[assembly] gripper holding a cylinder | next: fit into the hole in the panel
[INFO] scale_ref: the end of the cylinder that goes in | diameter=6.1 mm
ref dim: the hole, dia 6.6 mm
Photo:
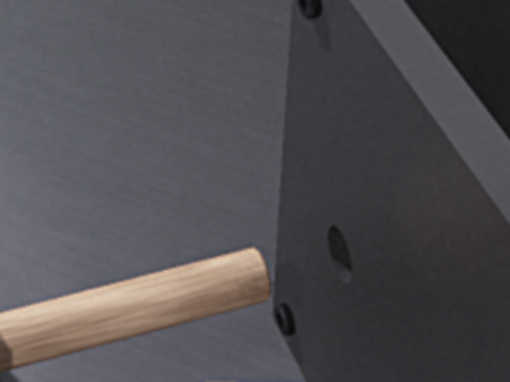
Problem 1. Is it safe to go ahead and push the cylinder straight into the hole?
Yes. It's lined up and straight, so push it straight in.

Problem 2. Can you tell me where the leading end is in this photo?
(262, 273)

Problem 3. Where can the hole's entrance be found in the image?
(339, 253)

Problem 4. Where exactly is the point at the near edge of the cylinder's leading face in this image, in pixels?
(269, 272)

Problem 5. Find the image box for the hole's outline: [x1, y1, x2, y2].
[327, 225, 351, 282]

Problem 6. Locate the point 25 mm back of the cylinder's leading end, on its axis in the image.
(47, 330)

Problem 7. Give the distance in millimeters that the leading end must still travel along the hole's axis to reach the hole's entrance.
9 mm

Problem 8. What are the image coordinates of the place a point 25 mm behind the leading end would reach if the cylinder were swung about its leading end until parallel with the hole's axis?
(47, 330)

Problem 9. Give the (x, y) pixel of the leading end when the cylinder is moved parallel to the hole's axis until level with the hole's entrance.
(339, 253)
